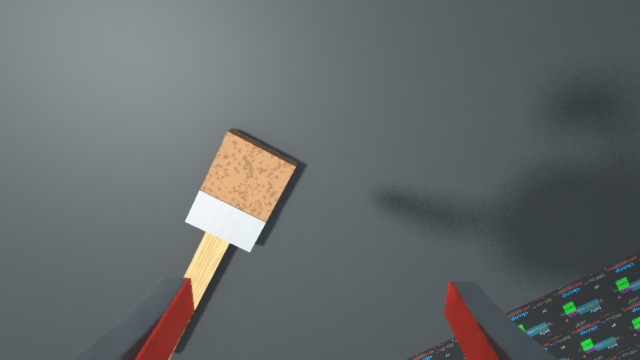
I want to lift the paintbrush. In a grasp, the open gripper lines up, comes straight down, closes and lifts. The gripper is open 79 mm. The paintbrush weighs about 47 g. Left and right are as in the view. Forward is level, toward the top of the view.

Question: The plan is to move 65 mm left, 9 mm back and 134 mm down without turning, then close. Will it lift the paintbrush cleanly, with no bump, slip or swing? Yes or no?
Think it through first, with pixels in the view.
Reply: Open fingertips: [169, 185] and [284, 186]
Their height above the table: 5 mm
Way in: a finger hits the paintbrush at [284, 181].
Answer: No
